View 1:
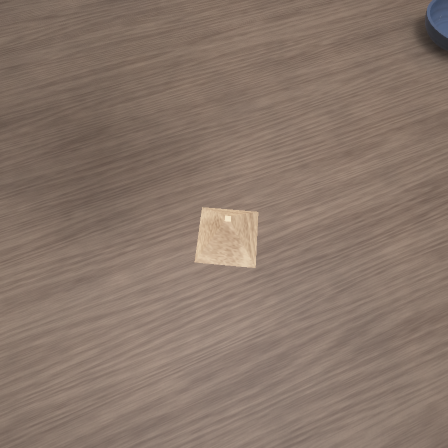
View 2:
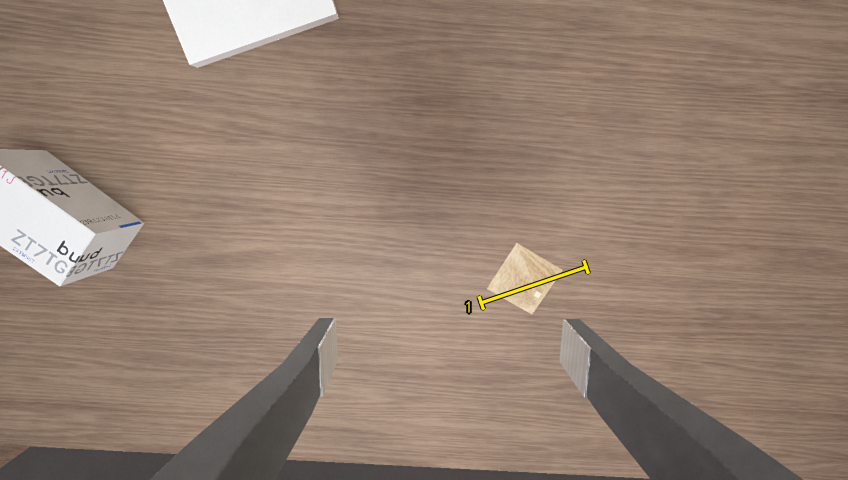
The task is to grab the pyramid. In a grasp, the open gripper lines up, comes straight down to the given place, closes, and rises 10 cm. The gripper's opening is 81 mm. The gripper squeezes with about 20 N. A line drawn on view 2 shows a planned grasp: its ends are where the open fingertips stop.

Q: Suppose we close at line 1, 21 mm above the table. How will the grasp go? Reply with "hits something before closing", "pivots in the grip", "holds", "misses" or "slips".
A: slips

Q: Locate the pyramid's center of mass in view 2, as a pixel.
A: [527, 283]
